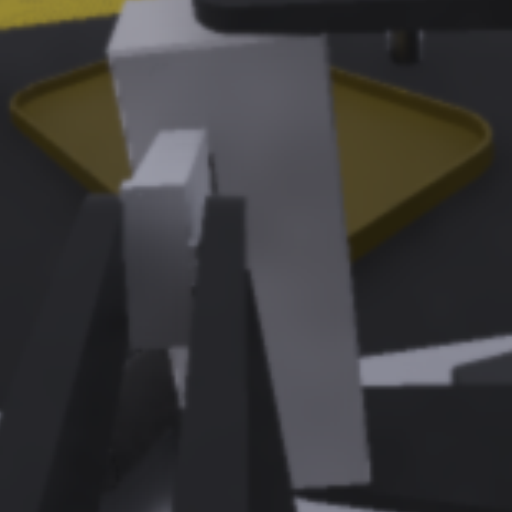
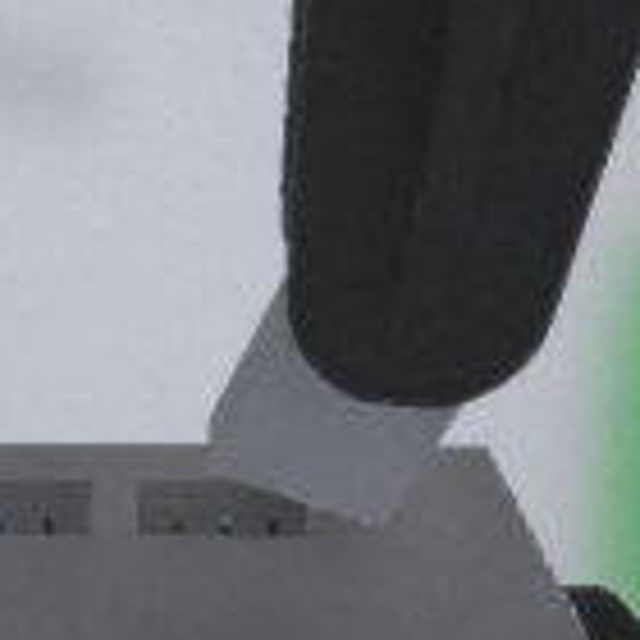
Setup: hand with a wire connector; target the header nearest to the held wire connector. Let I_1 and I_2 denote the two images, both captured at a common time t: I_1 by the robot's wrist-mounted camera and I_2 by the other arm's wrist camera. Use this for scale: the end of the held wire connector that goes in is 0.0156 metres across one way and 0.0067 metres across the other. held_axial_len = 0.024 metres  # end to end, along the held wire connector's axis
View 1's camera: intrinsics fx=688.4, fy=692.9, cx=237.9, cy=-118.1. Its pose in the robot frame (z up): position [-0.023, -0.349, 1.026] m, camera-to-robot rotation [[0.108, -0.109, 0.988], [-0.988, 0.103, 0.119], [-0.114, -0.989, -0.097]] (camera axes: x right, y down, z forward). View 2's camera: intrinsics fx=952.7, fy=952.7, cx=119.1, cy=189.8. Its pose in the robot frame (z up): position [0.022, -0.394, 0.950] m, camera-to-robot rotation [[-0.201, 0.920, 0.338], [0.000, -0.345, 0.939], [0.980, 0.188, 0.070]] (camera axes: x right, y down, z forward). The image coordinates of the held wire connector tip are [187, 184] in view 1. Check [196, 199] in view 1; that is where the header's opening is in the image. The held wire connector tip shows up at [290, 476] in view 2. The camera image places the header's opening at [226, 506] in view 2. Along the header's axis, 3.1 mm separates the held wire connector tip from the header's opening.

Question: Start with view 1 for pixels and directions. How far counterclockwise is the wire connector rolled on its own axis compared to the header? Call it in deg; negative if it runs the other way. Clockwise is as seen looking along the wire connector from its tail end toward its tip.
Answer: -2
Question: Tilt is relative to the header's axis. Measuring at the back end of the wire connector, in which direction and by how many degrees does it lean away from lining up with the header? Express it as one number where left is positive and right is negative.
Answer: +5°
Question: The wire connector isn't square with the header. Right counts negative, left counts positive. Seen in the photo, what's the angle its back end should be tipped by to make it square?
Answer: -5°
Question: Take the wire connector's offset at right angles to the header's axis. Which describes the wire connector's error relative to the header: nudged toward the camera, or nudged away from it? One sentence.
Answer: It's nudged toward the camera.
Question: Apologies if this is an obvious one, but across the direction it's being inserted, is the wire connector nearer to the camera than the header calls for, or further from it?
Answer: nearer
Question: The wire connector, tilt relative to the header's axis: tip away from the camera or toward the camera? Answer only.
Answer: Away
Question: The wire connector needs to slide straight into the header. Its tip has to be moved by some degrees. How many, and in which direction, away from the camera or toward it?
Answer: 21 degrees, toward the camera.
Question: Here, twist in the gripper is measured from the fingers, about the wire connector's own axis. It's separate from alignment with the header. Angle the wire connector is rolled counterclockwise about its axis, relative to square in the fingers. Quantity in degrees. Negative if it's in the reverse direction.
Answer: 5
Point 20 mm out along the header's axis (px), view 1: [185, 319]
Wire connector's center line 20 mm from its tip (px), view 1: [164, 248]
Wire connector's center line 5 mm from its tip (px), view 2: [316, 432]
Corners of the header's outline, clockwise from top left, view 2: [136, 479], [309, 480], [324, 536], [136, 535]
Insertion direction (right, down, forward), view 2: [0.00, 0.91, 0.41]
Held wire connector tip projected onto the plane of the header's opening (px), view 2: [288, 504]
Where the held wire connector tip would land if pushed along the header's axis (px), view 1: [189, 169]
